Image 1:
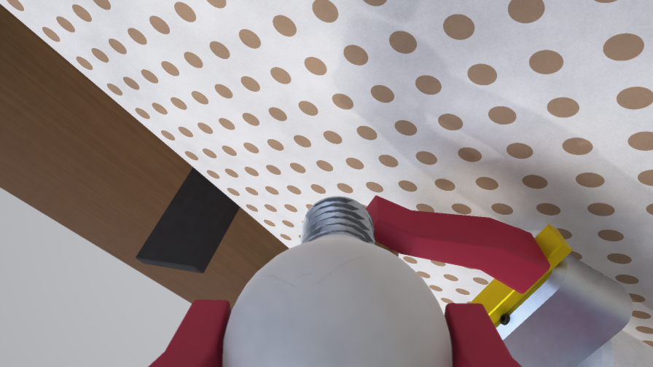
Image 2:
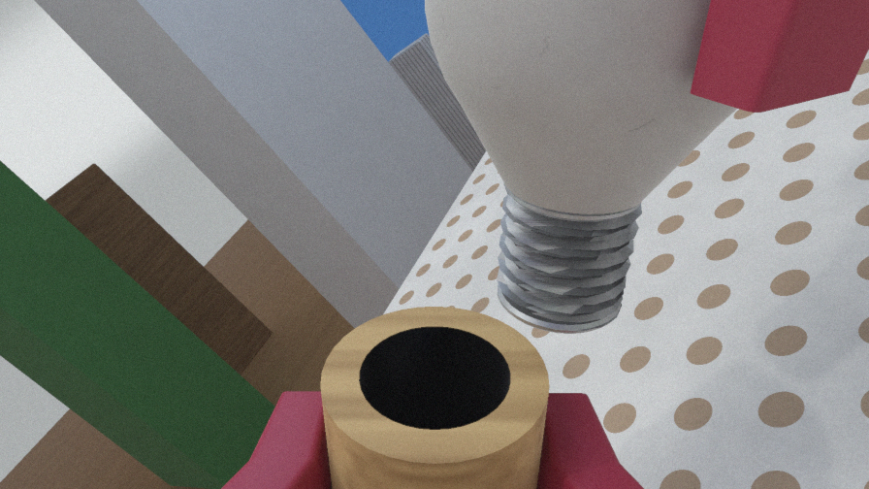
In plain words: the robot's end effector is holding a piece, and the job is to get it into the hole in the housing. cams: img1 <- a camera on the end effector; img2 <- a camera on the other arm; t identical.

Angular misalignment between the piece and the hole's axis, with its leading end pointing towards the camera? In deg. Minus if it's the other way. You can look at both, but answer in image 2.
1
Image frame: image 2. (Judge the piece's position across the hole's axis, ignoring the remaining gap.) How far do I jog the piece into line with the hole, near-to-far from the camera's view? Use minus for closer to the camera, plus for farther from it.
-25.5 mm
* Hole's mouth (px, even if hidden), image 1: (352, 295)
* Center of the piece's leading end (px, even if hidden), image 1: (337, 225)
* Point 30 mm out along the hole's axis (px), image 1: (354, 354)
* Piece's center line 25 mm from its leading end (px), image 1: (337, 267)
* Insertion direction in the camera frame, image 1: [0.03, -0.47, 0.88]
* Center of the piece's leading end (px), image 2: (557, 298)
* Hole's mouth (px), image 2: (434, 372)
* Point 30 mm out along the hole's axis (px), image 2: (435, 221)
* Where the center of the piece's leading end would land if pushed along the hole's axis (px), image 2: (557, 299)
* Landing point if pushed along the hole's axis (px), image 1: (337, 224)
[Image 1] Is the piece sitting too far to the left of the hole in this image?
Yes
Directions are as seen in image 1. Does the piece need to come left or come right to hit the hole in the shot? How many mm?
Right, 5.2 mm
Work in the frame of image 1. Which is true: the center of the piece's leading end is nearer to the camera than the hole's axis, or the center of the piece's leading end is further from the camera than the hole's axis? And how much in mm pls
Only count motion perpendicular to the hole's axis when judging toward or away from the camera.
33.3 mm nearer
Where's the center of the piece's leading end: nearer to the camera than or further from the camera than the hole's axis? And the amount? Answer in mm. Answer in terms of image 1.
33.3 mm nearer
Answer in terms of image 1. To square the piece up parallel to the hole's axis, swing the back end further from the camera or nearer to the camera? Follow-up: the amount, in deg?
1 deg further
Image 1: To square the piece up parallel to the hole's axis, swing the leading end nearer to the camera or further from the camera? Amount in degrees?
1 deg nearer
